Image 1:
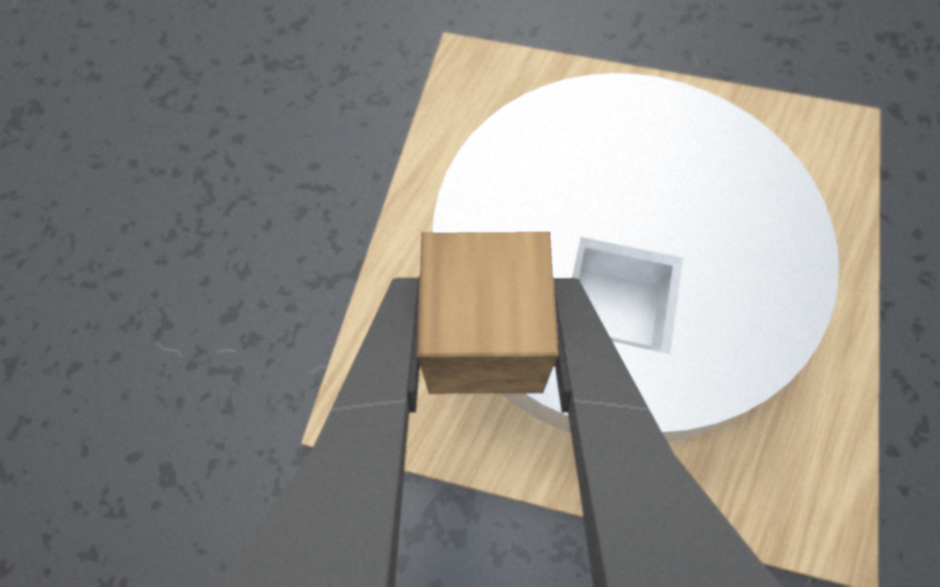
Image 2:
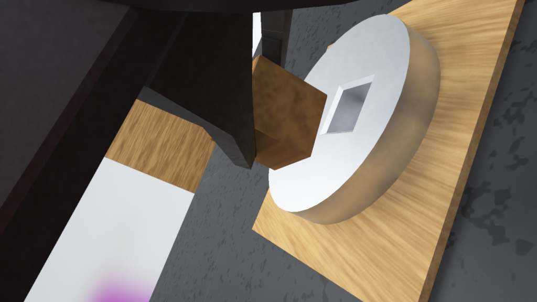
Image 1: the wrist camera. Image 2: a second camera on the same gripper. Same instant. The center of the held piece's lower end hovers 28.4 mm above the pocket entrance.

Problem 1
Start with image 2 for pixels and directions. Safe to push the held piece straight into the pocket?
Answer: No. Twist the held piece 14° clockwise, as seen from its back end. Move the held piece 18.1 mm up in the image and 38.3 mm away from the camera. Then guide it straight in.
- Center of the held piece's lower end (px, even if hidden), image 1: (485, 339)
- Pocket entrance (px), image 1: (623, 293)
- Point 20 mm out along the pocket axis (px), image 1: (640, 259)
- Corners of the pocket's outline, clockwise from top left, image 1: (585, 243), (675, 262), (663, 345), (569, 324)
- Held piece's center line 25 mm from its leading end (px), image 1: (486, 293)
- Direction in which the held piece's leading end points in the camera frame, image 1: [0.02, 0.39, 0.92]
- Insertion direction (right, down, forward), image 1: [0.02, 0.39, 0.92]
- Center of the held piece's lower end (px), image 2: (300, 135)
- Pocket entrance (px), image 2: (345, 106)
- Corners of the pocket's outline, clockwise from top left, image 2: (340, 88), (370, 78), (351, 128), (323, 131)
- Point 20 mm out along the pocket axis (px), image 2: (310, 85)
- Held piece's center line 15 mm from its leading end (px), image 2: (263, 114)
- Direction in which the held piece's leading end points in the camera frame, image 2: [0.85, 0.42, 0.33]
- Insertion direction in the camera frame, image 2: [0.85, 0.42, 0.33]
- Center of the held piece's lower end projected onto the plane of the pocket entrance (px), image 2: (363, 168)
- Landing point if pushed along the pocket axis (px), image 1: (484, 376)
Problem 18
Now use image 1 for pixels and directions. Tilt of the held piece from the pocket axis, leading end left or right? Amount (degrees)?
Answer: 0°
